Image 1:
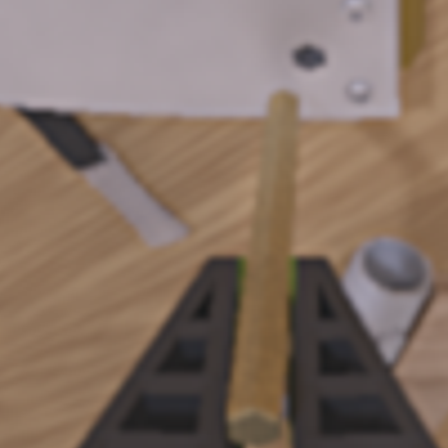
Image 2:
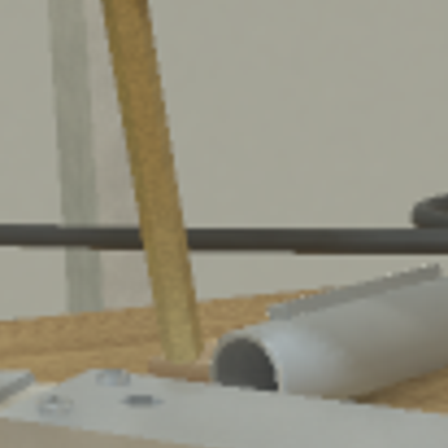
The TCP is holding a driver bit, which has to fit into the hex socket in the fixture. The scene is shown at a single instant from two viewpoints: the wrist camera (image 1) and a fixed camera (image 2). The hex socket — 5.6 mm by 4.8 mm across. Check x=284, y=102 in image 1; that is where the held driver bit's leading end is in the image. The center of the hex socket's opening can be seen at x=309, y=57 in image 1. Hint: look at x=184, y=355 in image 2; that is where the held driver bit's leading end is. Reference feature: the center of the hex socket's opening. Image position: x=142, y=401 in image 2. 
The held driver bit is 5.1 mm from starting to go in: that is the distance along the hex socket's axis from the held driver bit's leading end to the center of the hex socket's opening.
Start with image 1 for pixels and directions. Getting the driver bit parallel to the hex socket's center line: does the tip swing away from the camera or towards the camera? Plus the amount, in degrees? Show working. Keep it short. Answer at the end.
If it were straight, the driver bit would be seen about 43° from end-on
It's seen about 24° from end-on
Its tail end leans 43 - 24 = 19° towards the camera, so its tip points away from the camera
Final answer: Towards, 19°
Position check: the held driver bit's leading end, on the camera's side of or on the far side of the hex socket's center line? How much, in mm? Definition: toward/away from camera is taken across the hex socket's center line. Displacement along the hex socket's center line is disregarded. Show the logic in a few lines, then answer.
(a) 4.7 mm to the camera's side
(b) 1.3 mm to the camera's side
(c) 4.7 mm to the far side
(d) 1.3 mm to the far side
Image 1: tip at x=284, y=102, hex socket at x=309, y=57
Image 2: tip at x=184, y=355, hex socket at x=142, y=401
Let g be the gap along the axis, d the offset away from image 1's camera, and s the offset to the right in image 1
s ≈ -2.9 mm
In image 1 it looks 6.8 mm out along the axis: 0.65 g + 0.76 d + 0.01 s = 6.8
In image 2 it looks 5.5 mm out along the axis: 0.97 g + 0.21 d + 0.13 s = 5.5
Solving: g = 5.0 mm, d = 4.7 mm
Final answer: c
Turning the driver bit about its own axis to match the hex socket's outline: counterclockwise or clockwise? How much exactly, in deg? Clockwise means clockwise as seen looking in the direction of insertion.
Hard to tell from this view: probably between 27° clockwise and 13° counterclockwise. I'd look again from closer, or from another side.
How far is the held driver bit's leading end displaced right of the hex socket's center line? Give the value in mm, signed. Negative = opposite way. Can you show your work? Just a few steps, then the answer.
Tip at x=284, y=102, hex socket at x=309, y=57
Gap along the axis ≈ 5.1 mm
Pushed straight in, it lands at x=286, y=79
Its miss has a component of 20.2 px left
Scale that way ≈ 6.98 px/mm
Offset = 20.2 / 6.98 = 2.9 mm
Final answer: -2.9
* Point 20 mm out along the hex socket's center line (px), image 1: x=301, y=155
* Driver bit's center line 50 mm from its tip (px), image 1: x=267, y=293
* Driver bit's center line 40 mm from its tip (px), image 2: x=130, y=38
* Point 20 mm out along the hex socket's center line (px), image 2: x=146, y=234
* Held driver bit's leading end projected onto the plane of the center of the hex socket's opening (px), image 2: x=183, y=397
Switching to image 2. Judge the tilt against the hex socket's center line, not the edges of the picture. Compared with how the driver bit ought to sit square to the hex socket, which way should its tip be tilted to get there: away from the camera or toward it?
Toward it
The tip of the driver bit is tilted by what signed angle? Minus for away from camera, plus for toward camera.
-17°
